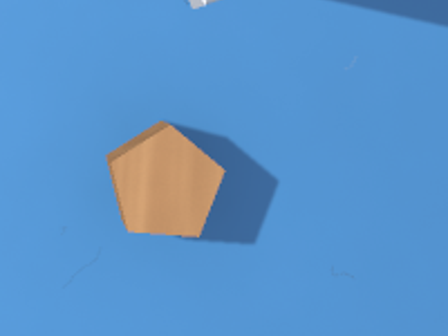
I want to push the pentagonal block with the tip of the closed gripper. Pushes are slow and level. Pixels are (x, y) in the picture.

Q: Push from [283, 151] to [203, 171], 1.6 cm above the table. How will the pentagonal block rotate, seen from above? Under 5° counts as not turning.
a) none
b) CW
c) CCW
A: a
